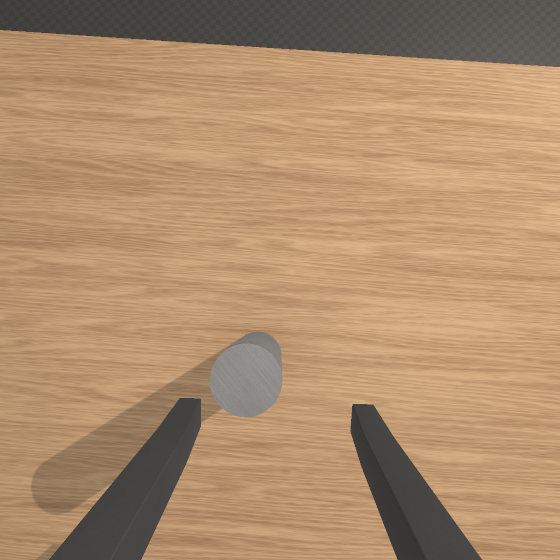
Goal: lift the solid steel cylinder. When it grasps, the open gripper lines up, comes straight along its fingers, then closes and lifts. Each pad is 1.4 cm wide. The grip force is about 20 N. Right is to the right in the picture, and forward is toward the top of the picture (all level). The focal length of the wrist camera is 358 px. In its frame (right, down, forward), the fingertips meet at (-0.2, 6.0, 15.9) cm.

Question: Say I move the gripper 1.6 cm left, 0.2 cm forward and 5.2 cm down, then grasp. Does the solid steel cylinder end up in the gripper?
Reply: Yes.

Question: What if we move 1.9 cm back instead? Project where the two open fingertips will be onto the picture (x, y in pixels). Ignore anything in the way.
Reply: (200, 455) and (351, 461)

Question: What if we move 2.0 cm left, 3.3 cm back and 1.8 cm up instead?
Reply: (137, 512) and (309, 518)

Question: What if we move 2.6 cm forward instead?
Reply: (201, 354) and (350, 359)

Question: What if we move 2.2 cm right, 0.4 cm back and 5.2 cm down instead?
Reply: (257, 393) and (371, 397)
